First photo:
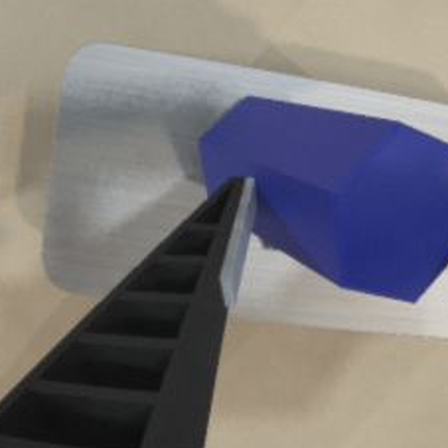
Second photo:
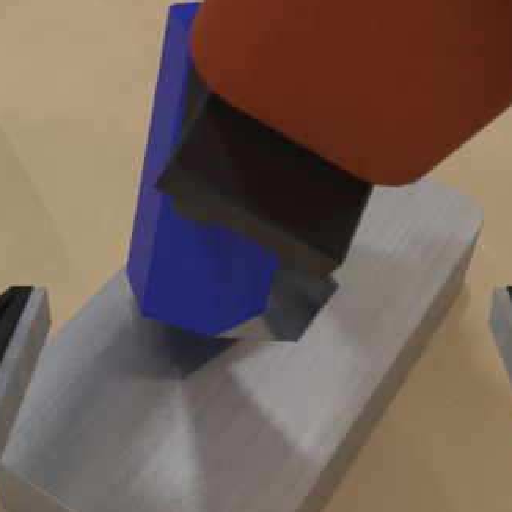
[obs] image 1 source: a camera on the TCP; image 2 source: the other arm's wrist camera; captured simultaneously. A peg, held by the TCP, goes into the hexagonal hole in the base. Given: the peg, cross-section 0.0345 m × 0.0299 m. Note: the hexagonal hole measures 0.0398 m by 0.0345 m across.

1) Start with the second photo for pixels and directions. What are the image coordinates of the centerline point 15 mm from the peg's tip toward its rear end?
(205, 241)

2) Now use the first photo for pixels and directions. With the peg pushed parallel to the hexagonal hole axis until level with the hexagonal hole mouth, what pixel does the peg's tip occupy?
(253, 156)

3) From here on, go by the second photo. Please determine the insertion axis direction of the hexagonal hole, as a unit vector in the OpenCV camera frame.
[-0.05, 0.67, 0.74]

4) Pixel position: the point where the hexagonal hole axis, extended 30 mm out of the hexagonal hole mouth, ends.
(262, 197)

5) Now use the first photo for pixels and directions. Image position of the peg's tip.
(255, 159)

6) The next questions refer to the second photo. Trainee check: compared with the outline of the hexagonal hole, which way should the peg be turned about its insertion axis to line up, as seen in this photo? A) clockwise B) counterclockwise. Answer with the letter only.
B

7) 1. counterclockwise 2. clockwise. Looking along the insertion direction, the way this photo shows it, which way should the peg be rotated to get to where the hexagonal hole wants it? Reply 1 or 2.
1

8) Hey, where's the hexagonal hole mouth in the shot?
(257, 281)

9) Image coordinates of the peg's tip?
(194, 295)

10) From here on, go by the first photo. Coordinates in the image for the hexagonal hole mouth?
(309, 191)

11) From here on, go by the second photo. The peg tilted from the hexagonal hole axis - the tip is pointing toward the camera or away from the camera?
Toward

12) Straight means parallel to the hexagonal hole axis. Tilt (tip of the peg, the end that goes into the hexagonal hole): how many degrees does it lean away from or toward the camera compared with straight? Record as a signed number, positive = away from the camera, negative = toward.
-17°

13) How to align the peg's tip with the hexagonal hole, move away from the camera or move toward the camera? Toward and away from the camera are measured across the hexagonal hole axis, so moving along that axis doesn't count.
Away

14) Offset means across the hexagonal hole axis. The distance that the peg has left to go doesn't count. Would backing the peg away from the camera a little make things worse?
No

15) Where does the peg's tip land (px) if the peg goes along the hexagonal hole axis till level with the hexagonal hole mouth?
(194, 313)

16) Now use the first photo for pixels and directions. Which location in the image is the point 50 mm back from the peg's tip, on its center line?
(359, 199)

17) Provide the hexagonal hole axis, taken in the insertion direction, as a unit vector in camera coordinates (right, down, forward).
[-0.23, -0.10, 0.97]

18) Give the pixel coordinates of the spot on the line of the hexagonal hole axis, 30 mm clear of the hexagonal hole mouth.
(329, 213)

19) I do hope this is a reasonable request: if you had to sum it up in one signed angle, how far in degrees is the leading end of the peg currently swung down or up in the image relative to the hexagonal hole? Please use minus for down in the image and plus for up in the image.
+3°

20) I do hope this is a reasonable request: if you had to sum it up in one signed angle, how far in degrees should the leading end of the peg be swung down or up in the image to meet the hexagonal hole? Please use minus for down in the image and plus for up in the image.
-3°
